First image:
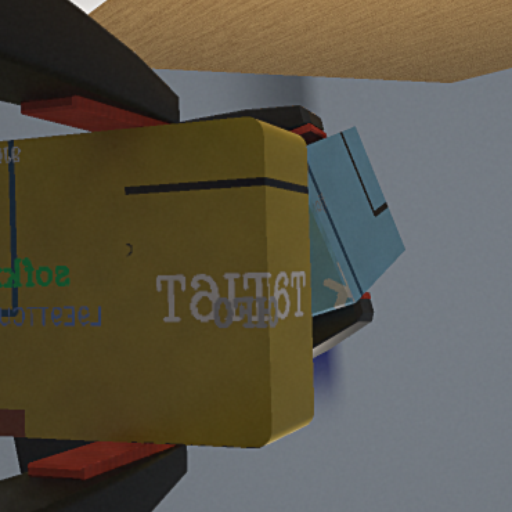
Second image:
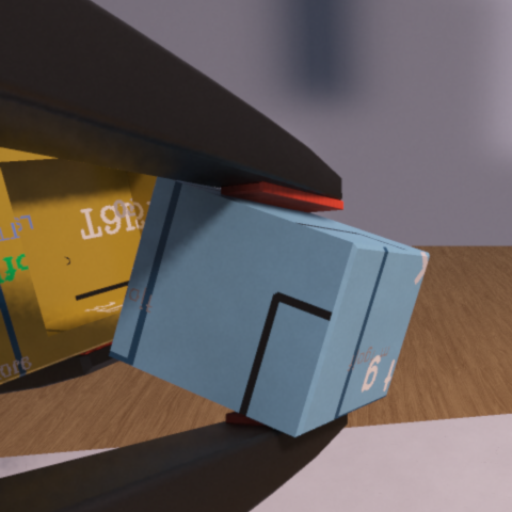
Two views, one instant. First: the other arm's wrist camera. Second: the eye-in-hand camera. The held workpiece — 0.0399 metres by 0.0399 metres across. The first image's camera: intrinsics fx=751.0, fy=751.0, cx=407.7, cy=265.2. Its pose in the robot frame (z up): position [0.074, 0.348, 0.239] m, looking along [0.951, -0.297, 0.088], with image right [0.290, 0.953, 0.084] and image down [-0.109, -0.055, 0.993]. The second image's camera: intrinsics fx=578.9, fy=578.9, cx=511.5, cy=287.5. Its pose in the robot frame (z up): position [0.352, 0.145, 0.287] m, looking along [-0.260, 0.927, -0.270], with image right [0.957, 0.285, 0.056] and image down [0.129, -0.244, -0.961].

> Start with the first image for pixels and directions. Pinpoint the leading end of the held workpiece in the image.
(255, 254)
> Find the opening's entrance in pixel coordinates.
(197, 282)
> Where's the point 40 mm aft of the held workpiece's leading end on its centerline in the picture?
(315, 215)
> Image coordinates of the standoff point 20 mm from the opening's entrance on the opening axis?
(247, 280)
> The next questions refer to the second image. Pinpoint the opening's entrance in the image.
(107, 236)
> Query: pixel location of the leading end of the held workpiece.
(200, 267)
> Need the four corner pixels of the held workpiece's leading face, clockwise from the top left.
(156, 178), (271, 202), (233, 334), (110, 350)
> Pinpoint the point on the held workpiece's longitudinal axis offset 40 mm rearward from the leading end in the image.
(343, 321)
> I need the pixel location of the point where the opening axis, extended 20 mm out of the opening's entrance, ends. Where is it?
(165, 236)
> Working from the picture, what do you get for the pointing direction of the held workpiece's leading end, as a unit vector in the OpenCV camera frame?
[-0.93, -0.32, 0.20]
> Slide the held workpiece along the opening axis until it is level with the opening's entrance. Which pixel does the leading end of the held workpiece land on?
(88, 265)
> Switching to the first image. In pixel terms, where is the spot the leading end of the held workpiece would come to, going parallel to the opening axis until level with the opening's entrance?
(167, 252)
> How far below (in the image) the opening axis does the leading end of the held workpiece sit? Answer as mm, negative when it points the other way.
-6
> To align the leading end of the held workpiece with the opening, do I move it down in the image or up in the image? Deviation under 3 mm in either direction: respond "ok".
Down
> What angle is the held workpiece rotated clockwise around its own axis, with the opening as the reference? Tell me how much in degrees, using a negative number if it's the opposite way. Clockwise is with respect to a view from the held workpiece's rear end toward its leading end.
16
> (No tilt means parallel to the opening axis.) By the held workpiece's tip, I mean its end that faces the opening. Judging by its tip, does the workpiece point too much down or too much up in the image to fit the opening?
down
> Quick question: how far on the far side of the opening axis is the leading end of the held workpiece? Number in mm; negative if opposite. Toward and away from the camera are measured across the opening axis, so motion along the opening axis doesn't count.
7
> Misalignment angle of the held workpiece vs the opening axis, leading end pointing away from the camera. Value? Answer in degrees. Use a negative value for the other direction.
-1
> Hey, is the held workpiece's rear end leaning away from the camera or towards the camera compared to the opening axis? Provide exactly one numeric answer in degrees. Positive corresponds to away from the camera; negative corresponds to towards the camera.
1
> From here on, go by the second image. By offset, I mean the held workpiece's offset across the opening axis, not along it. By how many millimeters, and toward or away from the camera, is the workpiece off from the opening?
5 mm toward the camera.
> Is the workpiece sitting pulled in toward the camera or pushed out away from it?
Pulled in toward the camera, 5 mm.
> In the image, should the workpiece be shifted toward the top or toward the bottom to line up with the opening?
Toward the top
